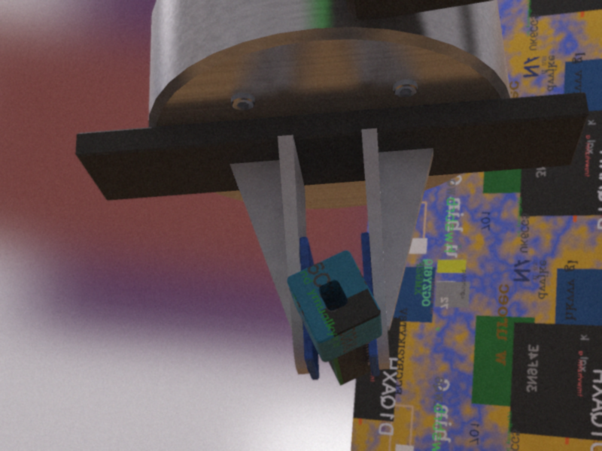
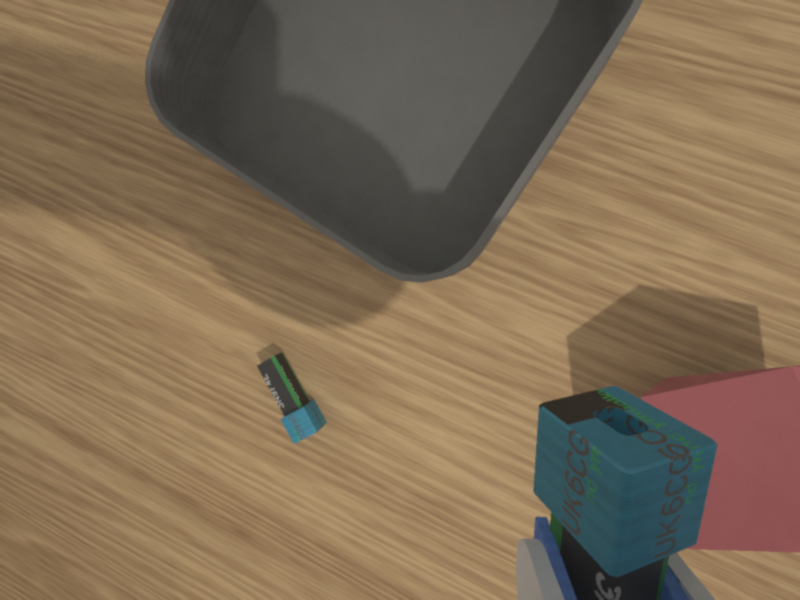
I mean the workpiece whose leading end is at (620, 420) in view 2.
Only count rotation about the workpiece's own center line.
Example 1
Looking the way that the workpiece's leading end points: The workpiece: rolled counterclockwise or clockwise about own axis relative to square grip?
clockwise
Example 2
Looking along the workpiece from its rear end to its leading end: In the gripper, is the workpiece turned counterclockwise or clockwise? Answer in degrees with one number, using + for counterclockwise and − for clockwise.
-22
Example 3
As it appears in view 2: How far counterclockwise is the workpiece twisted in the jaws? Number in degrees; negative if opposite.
+22
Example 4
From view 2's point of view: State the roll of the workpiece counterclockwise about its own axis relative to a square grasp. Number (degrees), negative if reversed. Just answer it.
+22
